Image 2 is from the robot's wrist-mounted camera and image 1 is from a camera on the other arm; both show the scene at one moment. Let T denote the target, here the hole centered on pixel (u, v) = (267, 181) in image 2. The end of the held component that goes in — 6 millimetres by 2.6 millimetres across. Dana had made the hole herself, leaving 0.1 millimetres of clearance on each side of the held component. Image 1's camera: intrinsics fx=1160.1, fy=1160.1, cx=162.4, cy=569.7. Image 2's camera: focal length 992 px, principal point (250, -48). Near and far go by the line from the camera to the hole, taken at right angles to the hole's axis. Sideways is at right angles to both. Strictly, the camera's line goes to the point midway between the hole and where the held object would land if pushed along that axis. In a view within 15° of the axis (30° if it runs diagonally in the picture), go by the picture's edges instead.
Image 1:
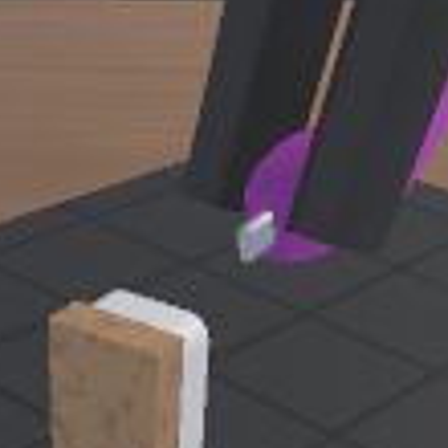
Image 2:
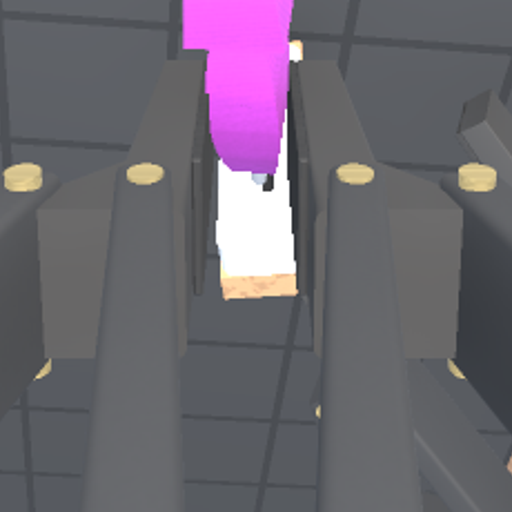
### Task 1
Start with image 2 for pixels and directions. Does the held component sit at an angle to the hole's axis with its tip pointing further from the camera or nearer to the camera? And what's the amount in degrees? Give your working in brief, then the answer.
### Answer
Tip at (260, 171)
30 mm back along its center line: (246, 58)
If it were straight, that would be at (241, 46)
The difference has a component of 11.9 px nearer to the camera
At about 3.95 px/mm, that's 11.9 / 3.95 = 3.0 mm
Its rear end leans asin(3.0 / 30) = 6° that way, so its tip points further from the camera
=> 6° further
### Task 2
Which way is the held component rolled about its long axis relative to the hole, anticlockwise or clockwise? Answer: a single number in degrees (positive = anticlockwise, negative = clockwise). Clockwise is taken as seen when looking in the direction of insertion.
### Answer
-8
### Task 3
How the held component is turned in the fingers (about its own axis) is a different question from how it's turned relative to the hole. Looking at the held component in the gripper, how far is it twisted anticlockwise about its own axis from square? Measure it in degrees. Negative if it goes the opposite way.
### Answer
-8
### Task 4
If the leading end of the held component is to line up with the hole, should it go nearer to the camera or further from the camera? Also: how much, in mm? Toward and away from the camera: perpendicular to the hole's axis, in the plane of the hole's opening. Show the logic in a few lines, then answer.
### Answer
Image 2: tip at (260, 171), hole at (267, 181)
Image 1: tip at (245, 245), hole at (163, 397)
Let g be the gap along the axis, d the offset away from image 2's camera, and s the offset to the right in image 2
s ≈ -1.2 mm
In image 2 it looks 1.8 mm out along the axis: 0.68 g + 0.74 d = 1.8
In image 1 it looks 25.4 mm out along the axis: 0.68 g - 0.59 d + 0.43 s = 25.4
Solving: g = 22.4 mm, d = -18.1 mm
=> 18.1 mm further
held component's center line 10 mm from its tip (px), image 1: (276, 220)
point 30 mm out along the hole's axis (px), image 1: (255, 326)
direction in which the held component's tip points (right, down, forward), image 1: [-0.57, 0.58, -0.59]
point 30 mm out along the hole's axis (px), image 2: (252, 74)
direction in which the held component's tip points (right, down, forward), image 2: [0.08, 0.76, 0.65]
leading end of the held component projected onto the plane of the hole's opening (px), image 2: (272, 251)
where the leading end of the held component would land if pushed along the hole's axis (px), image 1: (170, 294)
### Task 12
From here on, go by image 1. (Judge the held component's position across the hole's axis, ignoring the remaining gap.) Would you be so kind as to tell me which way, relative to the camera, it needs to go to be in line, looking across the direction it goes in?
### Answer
Away from the camera
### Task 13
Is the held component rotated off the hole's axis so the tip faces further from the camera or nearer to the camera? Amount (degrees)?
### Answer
5° further
